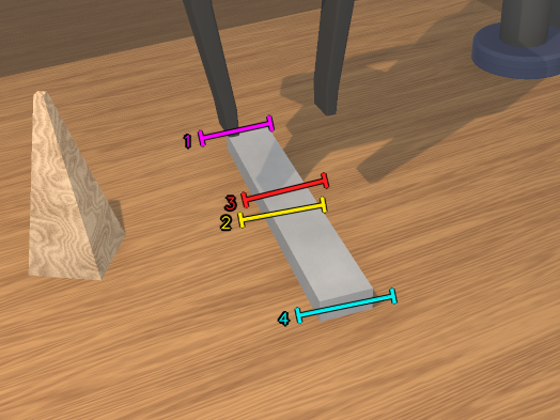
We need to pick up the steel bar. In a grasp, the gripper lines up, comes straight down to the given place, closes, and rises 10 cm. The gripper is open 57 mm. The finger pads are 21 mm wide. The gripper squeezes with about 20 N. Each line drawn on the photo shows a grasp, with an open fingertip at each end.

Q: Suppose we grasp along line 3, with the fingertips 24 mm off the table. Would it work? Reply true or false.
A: false
